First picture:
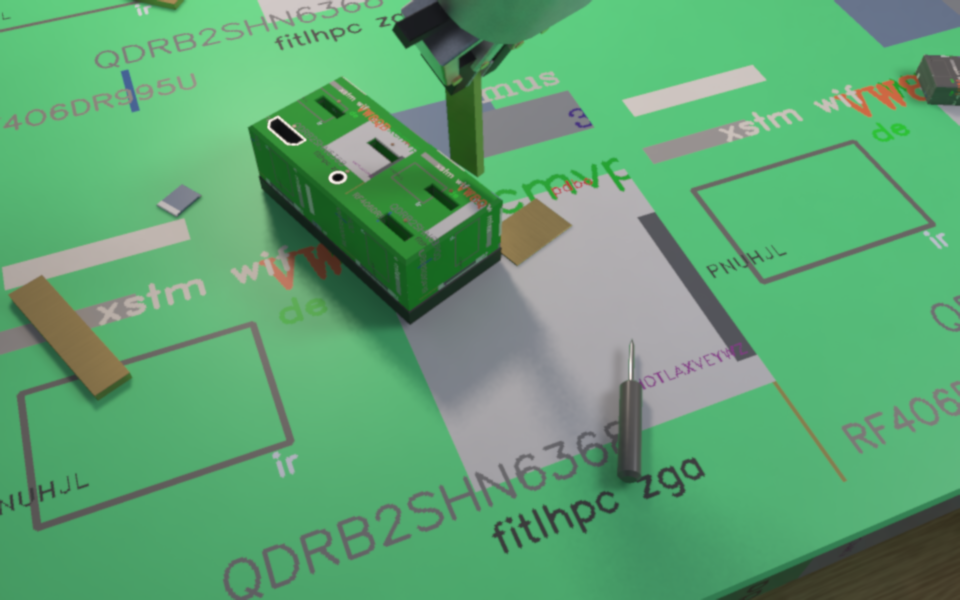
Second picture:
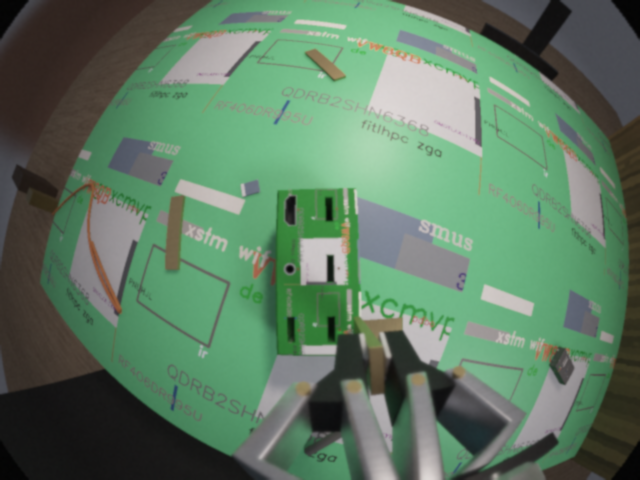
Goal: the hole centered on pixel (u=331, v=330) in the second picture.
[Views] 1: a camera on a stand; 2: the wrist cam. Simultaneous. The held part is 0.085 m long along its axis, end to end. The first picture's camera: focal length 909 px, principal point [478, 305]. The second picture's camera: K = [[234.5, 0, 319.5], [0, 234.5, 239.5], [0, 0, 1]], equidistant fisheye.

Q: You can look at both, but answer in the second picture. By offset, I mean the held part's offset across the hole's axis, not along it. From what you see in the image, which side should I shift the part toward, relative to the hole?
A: The left

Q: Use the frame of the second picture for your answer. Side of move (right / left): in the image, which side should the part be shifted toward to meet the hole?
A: Left

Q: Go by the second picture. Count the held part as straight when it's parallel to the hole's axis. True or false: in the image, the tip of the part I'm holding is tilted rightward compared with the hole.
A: True

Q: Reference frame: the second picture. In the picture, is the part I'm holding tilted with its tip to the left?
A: No

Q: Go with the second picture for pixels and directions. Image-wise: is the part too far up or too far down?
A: Too far up

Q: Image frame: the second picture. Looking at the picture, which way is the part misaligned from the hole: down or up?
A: Up

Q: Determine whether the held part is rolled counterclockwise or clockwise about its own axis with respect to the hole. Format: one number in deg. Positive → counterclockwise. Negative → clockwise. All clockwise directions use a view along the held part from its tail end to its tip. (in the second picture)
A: +4

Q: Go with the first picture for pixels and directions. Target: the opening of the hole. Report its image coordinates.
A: [441, 197]

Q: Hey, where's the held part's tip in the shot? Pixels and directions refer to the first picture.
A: [467, 166]

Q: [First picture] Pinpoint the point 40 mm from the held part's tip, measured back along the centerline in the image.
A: [463, 104]

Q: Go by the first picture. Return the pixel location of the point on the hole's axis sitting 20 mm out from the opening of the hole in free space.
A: [441, 167]

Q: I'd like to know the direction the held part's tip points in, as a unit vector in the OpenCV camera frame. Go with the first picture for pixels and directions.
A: [0.03, 0.59, 0.81]

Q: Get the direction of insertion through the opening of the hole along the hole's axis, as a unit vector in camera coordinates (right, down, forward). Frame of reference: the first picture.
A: [-0.02, 0.61, 0.80]

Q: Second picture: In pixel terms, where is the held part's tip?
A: [357, 329]

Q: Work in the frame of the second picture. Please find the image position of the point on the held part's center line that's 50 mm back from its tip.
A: [365, 347]

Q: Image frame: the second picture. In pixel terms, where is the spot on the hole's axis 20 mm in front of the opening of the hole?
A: [331, 336]

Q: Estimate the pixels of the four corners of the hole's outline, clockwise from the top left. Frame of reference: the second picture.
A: [327, 317], [334, 316], [335, 342], [327, 342]

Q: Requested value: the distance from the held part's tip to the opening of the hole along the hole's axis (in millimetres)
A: 8 mm

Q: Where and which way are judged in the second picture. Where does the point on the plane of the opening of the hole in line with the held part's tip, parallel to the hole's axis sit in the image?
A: [356, 327]

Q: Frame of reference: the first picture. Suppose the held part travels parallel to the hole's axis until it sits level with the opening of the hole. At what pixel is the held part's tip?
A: [467, 178]
